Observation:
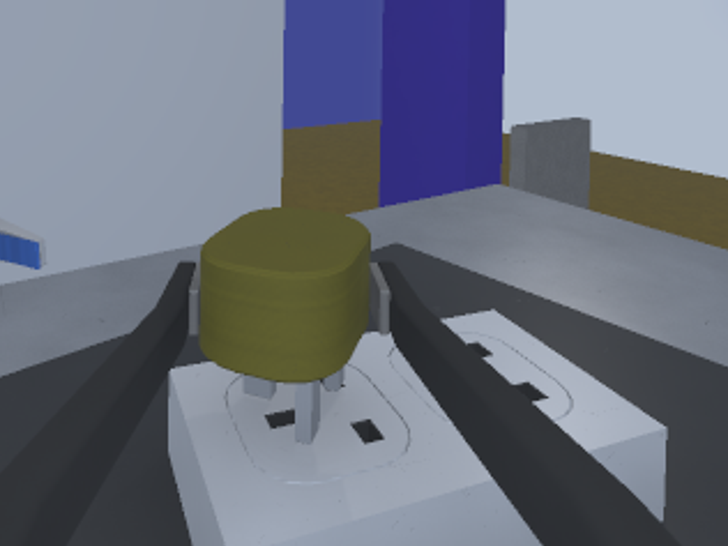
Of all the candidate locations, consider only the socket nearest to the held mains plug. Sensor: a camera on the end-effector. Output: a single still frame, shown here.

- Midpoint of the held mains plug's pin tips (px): x=286, y=399
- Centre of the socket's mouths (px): x=313, y=411
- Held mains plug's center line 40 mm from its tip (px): x=288, y=246
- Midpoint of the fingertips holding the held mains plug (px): x=287, y=281
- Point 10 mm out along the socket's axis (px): x=314, y=373
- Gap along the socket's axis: 1.4 mm
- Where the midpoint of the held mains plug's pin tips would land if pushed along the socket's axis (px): x=286, y=405
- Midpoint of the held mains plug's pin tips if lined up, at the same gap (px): x=313, y=406

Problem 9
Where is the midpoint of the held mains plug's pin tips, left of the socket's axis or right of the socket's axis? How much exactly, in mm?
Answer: Left, 7.0 mm

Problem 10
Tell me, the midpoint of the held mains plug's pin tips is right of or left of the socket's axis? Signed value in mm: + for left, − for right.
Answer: 7.0

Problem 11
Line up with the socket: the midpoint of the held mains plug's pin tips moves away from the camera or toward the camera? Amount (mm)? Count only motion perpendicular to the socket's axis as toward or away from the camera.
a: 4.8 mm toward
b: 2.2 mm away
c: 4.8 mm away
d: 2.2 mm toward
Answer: d

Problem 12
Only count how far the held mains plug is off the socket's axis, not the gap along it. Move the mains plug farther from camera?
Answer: No

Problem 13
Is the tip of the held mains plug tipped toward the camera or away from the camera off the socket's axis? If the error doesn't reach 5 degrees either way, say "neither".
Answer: neither

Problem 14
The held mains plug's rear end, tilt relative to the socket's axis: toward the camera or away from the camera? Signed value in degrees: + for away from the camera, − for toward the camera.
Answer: 0.0

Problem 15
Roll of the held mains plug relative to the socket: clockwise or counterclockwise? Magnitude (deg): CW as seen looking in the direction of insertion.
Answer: Clockwise, 41.5 degrees

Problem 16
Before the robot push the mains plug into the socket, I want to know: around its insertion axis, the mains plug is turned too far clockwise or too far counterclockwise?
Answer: Too far clockwise
